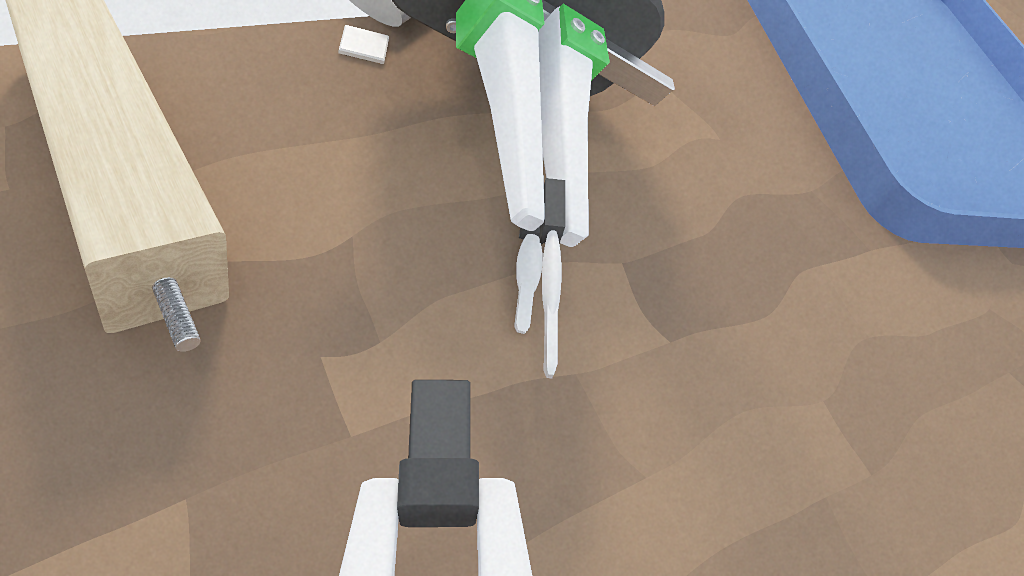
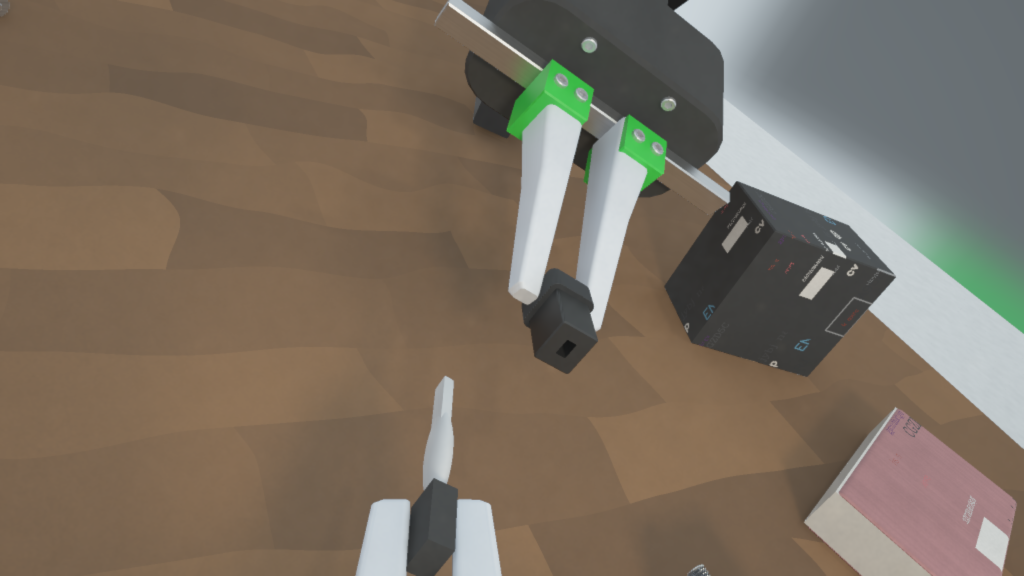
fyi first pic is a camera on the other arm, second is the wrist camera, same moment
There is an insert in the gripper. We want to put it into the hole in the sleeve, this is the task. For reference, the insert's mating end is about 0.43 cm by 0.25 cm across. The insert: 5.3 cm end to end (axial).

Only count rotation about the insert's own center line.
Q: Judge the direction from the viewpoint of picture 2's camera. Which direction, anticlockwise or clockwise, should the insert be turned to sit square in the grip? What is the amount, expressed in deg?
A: Anticlockwise, 28.6°
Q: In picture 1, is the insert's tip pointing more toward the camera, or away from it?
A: Toward
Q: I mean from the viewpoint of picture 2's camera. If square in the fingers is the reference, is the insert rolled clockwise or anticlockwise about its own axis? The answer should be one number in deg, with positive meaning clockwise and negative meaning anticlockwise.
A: 28.6
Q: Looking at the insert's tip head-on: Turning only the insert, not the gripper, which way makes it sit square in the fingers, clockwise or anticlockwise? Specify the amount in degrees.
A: Clockwise, 28.6°
